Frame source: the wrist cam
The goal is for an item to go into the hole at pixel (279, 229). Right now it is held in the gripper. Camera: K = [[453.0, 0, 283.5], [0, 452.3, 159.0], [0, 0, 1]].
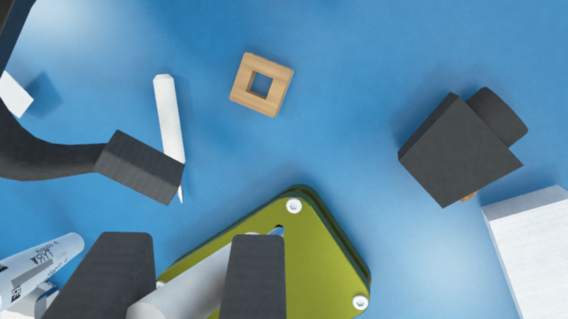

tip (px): (284, 228)
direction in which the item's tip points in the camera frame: [0.36, -0.12, 0.93]
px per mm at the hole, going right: 2.3
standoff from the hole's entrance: 0.0629 m
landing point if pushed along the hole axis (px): (318, 173)
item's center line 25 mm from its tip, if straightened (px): (259, 267)

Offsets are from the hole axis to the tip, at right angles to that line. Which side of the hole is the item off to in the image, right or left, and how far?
Right, 16.3 mm

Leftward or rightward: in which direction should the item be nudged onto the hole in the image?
Leftward

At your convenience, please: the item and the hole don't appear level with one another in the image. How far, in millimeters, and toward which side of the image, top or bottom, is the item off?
Toward the top, 25.1 mm

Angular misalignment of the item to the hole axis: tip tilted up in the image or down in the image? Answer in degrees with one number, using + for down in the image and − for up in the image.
4

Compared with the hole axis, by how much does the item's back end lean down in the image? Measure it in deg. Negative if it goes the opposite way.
-4

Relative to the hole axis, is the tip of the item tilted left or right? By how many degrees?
8 degrees right

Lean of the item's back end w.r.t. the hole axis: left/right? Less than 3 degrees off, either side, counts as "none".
left

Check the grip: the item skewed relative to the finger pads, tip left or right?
right
